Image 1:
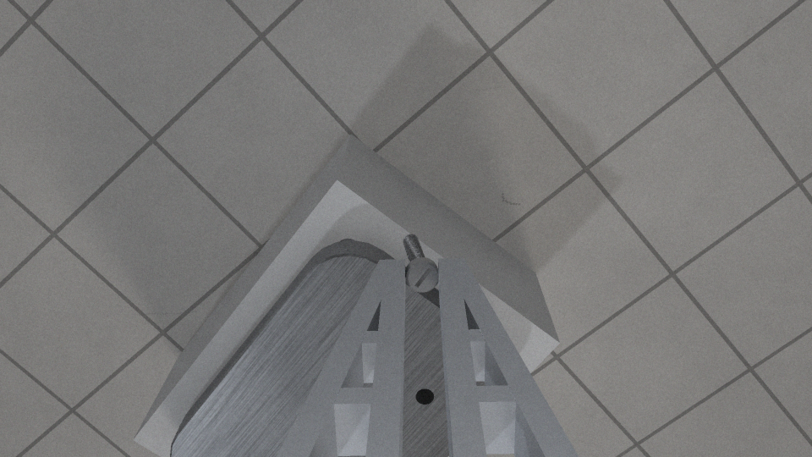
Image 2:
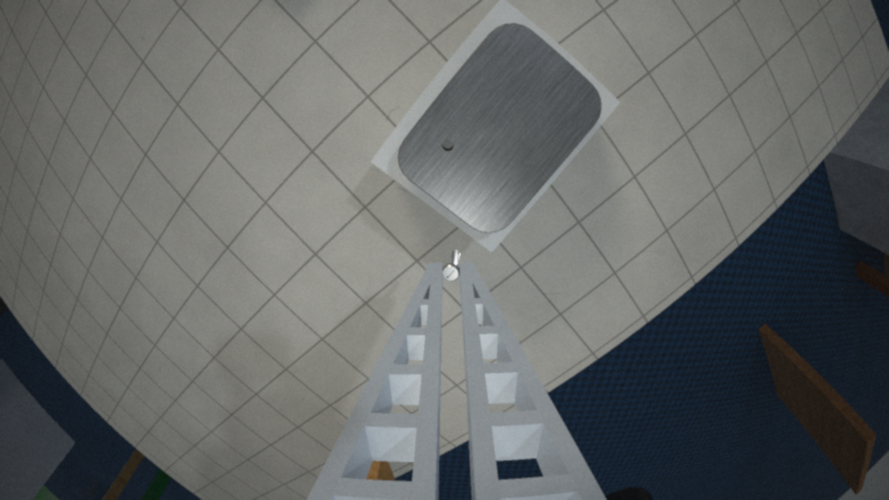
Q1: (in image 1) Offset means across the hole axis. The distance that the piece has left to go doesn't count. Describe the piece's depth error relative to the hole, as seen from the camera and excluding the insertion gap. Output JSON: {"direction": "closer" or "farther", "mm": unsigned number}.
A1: {"direction": "closer", "mm": 39}

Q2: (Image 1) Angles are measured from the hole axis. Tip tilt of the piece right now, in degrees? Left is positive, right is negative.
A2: +7°

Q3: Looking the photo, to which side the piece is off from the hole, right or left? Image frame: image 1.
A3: Left
